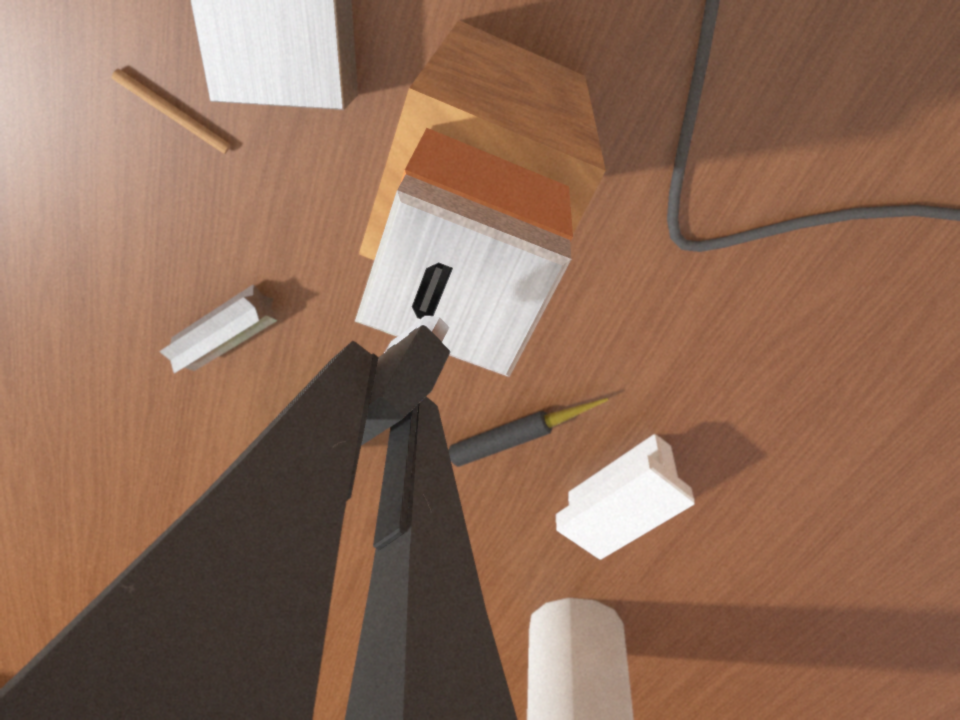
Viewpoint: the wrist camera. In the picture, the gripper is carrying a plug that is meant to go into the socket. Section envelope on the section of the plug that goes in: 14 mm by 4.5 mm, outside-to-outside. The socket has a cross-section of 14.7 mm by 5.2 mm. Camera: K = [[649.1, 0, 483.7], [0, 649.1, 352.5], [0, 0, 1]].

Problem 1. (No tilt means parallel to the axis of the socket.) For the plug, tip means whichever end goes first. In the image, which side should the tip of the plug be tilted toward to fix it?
Left

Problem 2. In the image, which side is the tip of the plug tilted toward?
Right

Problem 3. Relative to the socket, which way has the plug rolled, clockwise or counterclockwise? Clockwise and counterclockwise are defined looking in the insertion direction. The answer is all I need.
clockwise

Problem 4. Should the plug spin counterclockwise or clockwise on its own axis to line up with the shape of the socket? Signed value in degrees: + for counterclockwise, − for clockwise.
+26
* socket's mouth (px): x=430, y=292
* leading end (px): x=416, y=336
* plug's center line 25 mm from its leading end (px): x=368, y=420
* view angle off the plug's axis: 38 degrees
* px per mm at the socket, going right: 4.8
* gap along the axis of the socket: 1.7 cm
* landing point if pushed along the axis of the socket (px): x=429, y=291
